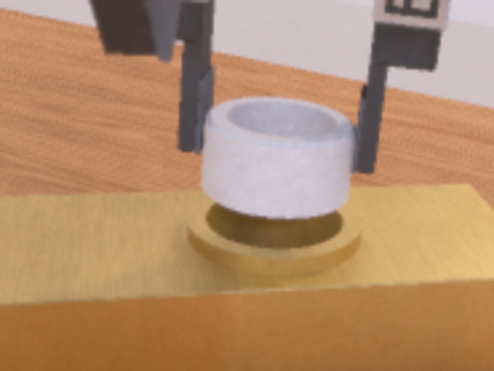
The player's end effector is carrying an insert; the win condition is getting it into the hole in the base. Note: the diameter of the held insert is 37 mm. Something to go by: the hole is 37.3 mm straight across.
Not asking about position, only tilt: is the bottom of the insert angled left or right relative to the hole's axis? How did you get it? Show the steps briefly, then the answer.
Bottom at [275, 187]
10 mm back along its center line: [278, 150]
If it were straight, that would be at [277, 150]
The difference has a component of 1.5 px right
At about 4.04 px/mm, that's 1.5 / 4.04 = 0.4 mm
Its rear end leans asin(0.4 / 10) = 2° that way, so its bottom points left
Answer: left

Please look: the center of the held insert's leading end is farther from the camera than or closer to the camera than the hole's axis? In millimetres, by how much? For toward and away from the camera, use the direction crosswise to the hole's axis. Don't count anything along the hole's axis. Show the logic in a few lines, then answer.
Bottom at [275, 187], hole at [275, 218]
Gap along the axis ≈ 14.9 mm
Pushed straight in, it lands at [272, 240]
Its miss has a component of 22.6 px closer to the camera
Scale that way ≈ 1.63 px/mm
Offset = 22.6 / 1.63 = 13.9 mm
Answer: 13.9 mm closer

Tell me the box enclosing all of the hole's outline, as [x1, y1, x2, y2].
[205, 191, 343, 249]

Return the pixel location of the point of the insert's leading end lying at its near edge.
[273, 217]

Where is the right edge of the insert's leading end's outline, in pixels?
[348, 193]

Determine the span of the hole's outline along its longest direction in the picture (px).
137

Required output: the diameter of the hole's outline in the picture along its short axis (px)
58

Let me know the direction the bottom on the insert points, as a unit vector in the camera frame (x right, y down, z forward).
[-0.11, 0.94, 0.33]
